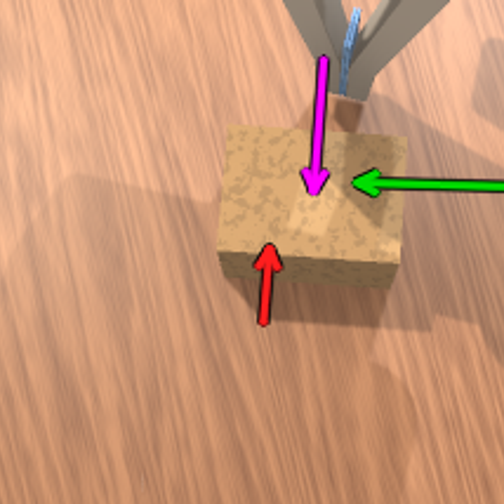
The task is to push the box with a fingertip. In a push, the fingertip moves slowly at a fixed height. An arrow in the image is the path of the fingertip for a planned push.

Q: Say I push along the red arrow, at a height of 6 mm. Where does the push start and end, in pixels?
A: From (263, 322) to (269, 248)

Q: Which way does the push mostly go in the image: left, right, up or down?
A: up

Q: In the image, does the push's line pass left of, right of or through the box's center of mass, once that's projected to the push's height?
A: Left of it

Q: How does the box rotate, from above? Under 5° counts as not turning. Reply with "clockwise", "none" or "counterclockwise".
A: clockwise
